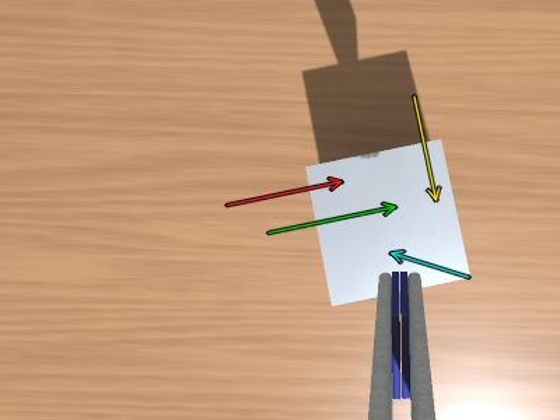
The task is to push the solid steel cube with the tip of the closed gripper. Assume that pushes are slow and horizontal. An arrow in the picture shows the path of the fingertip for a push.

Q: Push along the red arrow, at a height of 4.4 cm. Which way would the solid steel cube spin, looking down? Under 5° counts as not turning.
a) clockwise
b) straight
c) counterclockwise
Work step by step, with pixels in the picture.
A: The push goes from (226, 205) to (341, 181).
In the picture, it goes mostly right.
The center of mass is at (388, 213). Projected to the push's height, it's at (387, 218).
The push's line passes above the center of mass.
Pushing right, above the center of mass, turns it clockwise.
Answer: a
